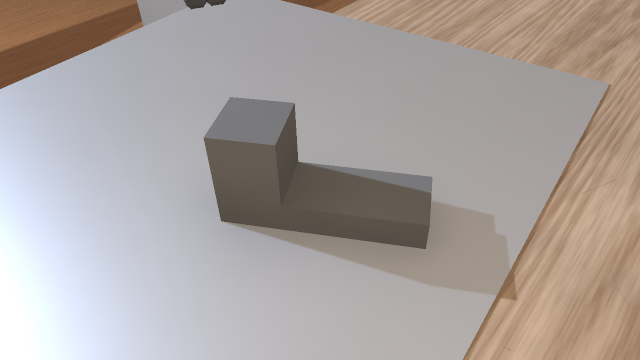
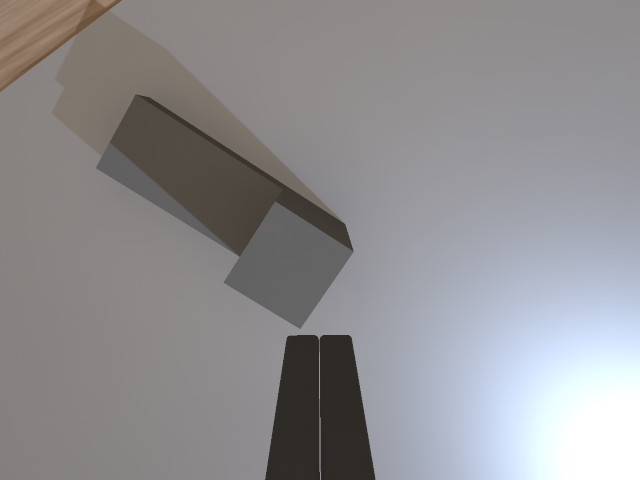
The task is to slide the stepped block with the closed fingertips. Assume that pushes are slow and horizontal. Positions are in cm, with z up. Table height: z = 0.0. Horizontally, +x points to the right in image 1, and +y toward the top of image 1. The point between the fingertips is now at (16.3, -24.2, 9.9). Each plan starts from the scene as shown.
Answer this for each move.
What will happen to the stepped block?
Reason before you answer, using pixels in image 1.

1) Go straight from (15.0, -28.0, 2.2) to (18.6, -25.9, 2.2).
Center of mass: (297, 179)
Path: (185, 214) to (275, 179)
The line of the push goes through the center of mass.
The fingertip meets that side 48° from head-on, so it slides along it, and the force ends up left of the center of mass.
That turns it clockwise.
Answer: It slides, and turns clockwise by about 20° (seen from above).

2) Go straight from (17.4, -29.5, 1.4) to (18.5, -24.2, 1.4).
Center of mass: (297, 179)
Path: (242, 252) to (277, 170)
Looking along the push, its line passes 1.2 cm left of the center of mass.
Pushing on the left turns it clockwise.
Answer: It slides, and turns clockwise by about 40° (seen from above).

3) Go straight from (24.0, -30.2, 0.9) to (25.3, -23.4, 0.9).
Center of mass: (297, 179)
Path: (404, 273) to (412, 166)
Looking along the push, its line passes 5.3 cm right of the center of mass.
Pushing on the right turns it counterclockwise.
Answer: It slides, and turns counterclockwise by about 45° (seen from above).

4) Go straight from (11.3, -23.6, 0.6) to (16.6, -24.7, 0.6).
Center of mass: (297, 179)
Path: (138, 177) to (238, 190)
The line of the push goes through the center of mass.
That leaves almost no lever to turn it.
Answer: It slides along with almost no turn.

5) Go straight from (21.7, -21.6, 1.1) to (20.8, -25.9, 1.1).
Center of mass: (297, 179)
Path: (341, 142) to (325, 197)
Looking along the push, its line passes 1.4 cm left of the center of mass.
Pushing on the left turns it clockwise.
Answer: It slides, and turns clockwise by about 40° (seen from above).

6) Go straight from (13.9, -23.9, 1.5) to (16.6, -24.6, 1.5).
Center of mass: (297, 179)
Path: (183, 167) to (237, 175)
The line of the push goes through the center of mass.
That leaves almost no lever to turn it.
Answer: It slides along with almost no turn.

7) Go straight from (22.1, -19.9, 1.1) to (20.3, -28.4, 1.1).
Center of mass: (297, 179)
Path: (347, 124) to (313, 237)
Looking along the push, its line passes 1.4 cm left of the center of mass.
Pushing on the left turns it clockwise.
Answer: It slides, and turns clockwise by about 65° (seen from above).

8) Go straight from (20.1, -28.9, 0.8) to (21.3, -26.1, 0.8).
Center of mass: (297, 179)
Path: (308, 252) to (336, 205)
Looking along the push, its line passes 2.0 cm right of the center of mass.
Pushing on the right turns it counterclockwise.
Answer: It slides, and turns counterclockwise by about 35° (seen from above).
